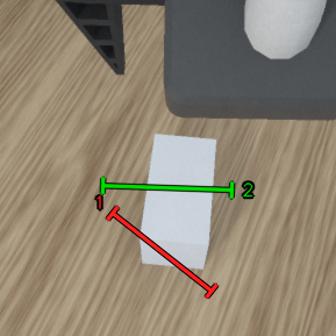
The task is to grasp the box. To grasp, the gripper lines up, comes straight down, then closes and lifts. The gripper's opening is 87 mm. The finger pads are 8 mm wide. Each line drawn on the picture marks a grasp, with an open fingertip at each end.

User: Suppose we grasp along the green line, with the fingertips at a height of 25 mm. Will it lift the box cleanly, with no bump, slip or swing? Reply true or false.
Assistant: true
